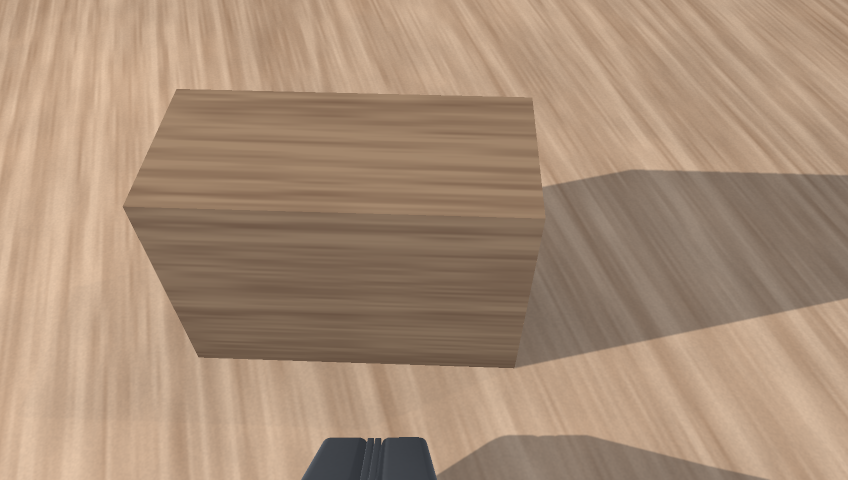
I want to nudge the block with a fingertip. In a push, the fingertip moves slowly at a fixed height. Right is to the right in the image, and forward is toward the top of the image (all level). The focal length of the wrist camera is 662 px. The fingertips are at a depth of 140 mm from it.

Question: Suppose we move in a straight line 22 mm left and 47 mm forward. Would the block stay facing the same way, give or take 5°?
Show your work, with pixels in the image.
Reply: The push goes from (375, 468) to (299, 287).
In the image, it goes mostly up.
The center of mass is at (354, 236). Projected to the push's height, it's at (359, 274).
The push's line passes left of the center of mass.
Pushing up, left of the center of mass, turns it clockwise.
Answer: No.
